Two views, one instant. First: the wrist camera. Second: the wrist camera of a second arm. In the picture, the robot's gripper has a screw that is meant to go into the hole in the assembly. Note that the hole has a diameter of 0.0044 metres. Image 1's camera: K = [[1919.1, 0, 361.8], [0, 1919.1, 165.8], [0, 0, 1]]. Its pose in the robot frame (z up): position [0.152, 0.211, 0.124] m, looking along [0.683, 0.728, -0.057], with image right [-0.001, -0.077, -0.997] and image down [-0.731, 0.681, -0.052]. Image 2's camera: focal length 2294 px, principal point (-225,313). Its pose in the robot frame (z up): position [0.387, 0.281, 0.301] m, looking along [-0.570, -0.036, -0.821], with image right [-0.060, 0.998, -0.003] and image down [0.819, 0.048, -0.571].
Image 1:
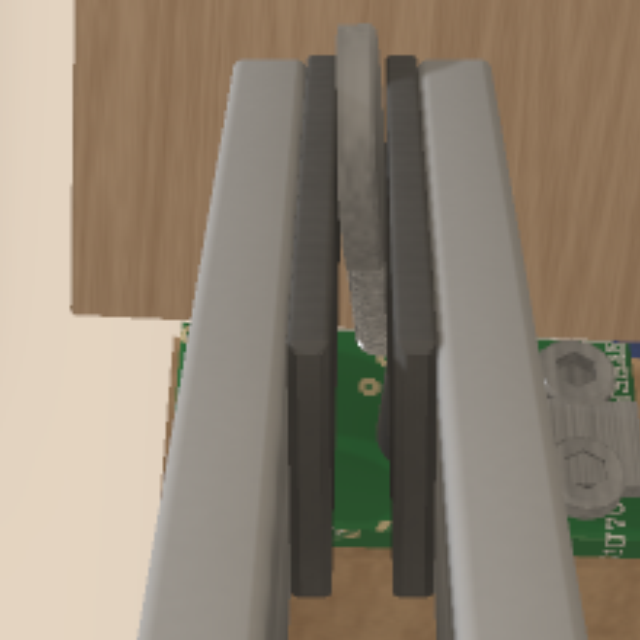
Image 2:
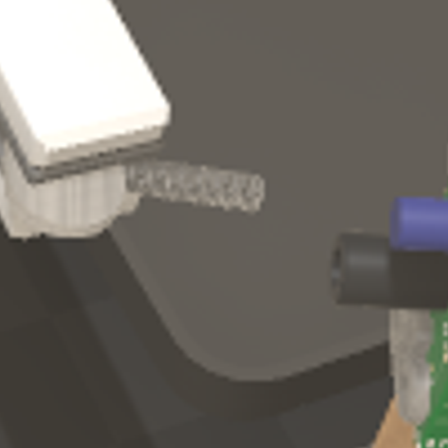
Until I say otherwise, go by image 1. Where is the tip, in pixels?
(382,336)
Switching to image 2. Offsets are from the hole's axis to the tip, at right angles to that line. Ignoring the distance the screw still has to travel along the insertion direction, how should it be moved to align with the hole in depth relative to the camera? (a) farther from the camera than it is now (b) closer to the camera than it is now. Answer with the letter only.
a
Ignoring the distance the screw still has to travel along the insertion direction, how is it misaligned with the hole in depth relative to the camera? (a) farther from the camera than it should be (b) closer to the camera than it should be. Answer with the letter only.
b
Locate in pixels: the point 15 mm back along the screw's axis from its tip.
(116,172)
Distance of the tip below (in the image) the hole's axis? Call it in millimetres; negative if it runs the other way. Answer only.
-7
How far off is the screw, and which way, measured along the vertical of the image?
7 mm toward the top
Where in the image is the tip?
(257,193)
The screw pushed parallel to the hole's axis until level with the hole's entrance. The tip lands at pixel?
(342,198)
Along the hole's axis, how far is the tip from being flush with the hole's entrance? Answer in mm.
9 mm
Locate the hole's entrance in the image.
(336,268)
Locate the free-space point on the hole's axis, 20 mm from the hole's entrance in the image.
(142,257)
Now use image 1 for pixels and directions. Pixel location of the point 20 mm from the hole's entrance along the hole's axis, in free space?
(468,184)
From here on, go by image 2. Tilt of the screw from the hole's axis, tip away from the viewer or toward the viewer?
Away
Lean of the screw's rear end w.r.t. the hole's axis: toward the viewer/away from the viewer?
Toward
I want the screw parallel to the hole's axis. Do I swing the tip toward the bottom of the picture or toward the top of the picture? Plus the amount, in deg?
5 degrees up
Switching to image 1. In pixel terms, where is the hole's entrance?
(438,353)
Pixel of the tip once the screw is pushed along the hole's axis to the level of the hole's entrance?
(372,405)
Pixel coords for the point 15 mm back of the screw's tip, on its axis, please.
(367,200)
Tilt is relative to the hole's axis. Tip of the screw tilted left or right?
Right
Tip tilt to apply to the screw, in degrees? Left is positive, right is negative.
+9°
